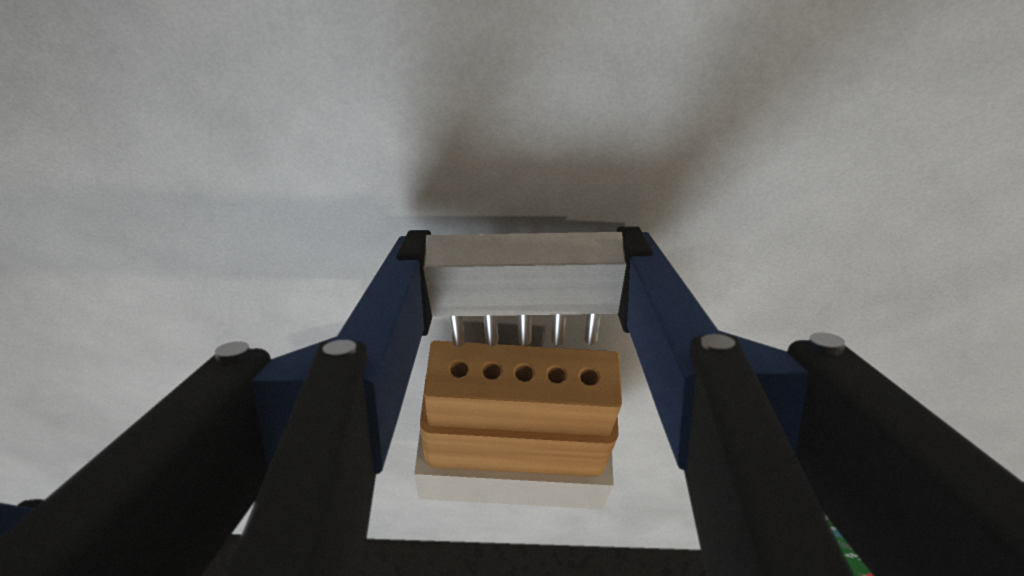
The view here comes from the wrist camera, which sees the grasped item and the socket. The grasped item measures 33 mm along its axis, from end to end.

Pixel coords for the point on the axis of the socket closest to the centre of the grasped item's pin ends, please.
(525, 359)
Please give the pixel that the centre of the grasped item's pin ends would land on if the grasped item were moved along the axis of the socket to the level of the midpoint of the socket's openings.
(523, 353)
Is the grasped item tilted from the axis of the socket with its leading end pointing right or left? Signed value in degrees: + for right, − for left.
4.1
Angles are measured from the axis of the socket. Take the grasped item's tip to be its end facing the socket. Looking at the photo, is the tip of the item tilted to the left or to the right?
To the right.
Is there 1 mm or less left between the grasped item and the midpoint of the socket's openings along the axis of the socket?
no
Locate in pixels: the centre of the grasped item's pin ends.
(524, 340)
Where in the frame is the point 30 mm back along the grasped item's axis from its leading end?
(524, 258)
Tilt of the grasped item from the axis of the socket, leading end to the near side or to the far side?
near side
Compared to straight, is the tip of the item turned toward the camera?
Yes
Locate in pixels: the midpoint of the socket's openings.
(524, 372)
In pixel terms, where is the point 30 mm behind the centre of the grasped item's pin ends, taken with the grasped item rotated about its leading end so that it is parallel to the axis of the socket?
(534, 264)
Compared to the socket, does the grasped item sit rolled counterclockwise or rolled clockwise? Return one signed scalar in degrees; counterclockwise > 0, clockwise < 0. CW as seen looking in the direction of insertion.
2.6
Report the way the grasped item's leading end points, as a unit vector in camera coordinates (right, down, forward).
[0.02, 0.63, 0.78]
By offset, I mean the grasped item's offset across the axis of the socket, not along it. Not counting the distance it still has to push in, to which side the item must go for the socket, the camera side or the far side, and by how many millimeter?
To the camera side, 5.4 mm.
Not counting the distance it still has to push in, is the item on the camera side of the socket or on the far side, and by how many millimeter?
On the far side, 5.4 mm.
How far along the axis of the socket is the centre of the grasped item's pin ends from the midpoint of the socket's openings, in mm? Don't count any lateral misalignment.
6.1 mm
